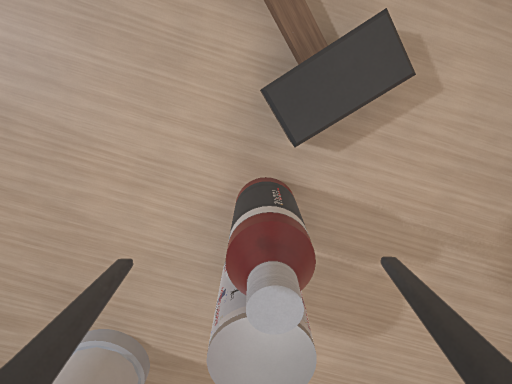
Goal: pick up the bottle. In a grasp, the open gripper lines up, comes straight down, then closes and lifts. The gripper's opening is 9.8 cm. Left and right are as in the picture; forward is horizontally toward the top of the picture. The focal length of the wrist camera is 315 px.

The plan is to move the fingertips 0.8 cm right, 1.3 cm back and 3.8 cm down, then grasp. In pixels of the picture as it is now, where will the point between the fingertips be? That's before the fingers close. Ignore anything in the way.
[271, 246]

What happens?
The fingers miss it, and close on air.

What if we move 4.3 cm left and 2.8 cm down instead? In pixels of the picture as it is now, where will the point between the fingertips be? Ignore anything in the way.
[166, 232]

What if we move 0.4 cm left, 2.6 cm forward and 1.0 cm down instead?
[247, 190]
